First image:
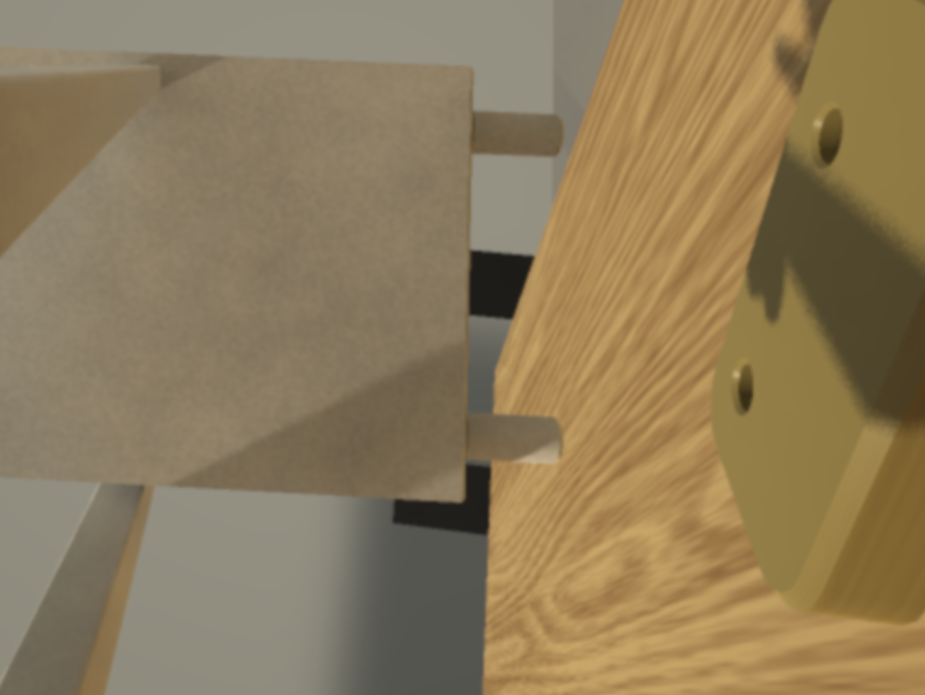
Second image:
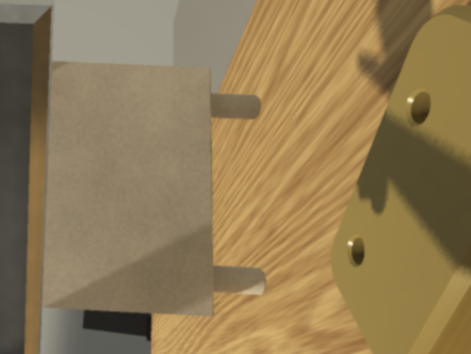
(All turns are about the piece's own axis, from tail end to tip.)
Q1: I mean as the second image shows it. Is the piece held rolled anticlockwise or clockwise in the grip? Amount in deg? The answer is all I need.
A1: 30.0 degrees anticlockwise
